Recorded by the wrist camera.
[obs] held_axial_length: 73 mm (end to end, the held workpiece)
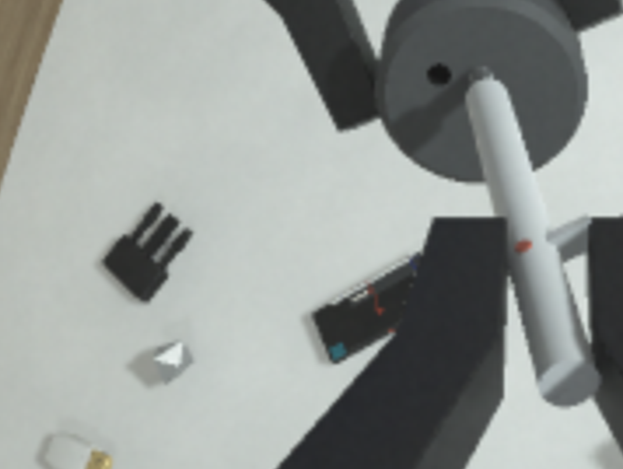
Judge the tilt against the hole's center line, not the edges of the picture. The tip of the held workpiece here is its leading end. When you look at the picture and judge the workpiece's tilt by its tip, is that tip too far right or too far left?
The tip is too far left.
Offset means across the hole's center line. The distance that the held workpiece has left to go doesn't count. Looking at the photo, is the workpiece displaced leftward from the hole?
No
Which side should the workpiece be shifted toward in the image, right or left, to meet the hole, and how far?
Left, 6.3 mm
